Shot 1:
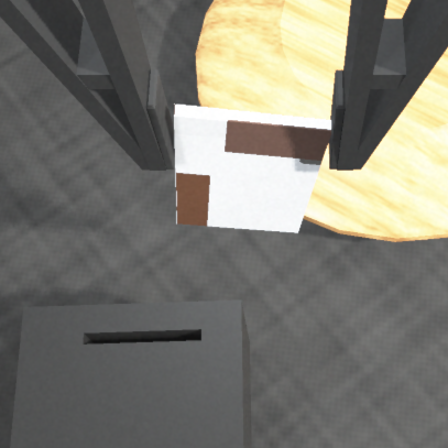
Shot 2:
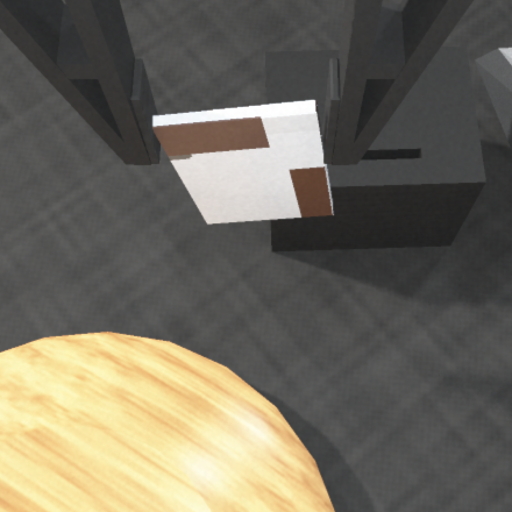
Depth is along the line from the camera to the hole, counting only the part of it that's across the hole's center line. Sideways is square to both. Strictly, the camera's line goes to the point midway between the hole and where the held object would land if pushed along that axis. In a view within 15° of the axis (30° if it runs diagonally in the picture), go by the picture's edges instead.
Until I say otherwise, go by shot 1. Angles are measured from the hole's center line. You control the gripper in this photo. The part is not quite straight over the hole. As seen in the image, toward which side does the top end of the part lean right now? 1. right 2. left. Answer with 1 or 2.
1
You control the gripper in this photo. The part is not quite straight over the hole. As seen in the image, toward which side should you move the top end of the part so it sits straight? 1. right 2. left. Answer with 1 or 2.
2
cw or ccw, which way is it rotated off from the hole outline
cw
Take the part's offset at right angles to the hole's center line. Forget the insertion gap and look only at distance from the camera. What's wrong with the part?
Too far from the camera.
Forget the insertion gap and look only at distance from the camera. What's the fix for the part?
Move it toward the camera.
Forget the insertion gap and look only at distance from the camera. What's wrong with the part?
Too far from the camera.
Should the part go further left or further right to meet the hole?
left
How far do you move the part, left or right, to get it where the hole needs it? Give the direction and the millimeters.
26.1 mm left
